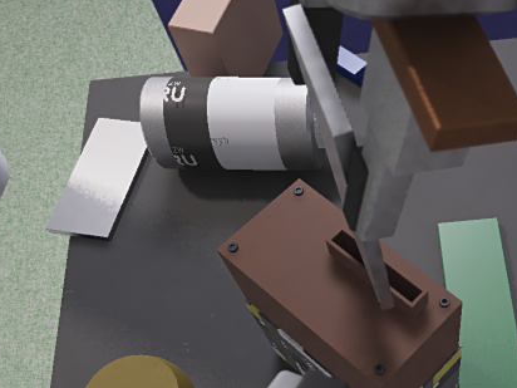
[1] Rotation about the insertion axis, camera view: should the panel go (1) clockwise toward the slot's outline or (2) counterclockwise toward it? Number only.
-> 2
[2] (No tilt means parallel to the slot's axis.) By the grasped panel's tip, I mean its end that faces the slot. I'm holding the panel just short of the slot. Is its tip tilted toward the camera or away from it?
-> Away from the camera.
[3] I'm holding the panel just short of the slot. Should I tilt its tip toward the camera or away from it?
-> Toward the camera.
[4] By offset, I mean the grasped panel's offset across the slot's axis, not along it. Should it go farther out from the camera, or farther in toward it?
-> Farther out from the camera, 1.4 mm.
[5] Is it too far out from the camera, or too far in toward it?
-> Too far in toward the camera, 1.4 mm.
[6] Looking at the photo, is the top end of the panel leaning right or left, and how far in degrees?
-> Left, 3°
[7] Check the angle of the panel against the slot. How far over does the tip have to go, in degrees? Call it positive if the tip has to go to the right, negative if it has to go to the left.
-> -3°
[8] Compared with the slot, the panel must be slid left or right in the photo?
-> Right
